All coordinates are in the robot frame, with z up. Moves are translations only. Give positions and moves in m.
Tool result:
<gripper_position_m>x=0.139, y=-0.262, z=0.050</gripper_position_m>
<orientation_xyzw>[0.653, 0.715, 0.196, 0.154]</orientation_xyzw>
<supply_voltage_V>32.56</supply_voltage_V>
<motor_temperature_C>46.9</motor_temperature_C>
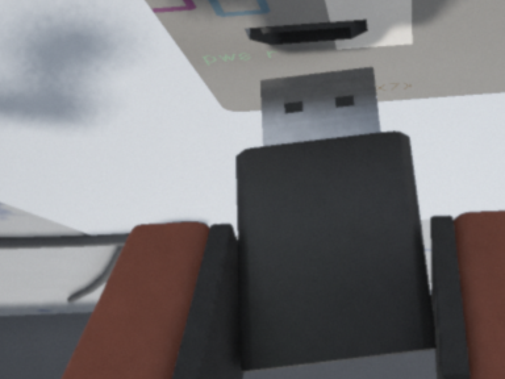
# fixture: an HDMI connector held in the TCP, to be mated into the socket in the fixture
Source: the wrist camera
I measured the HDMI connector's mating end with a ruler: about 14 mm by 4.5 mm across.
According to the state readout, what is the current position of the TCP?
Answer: x=0.139, y=-0.262, z=0.050
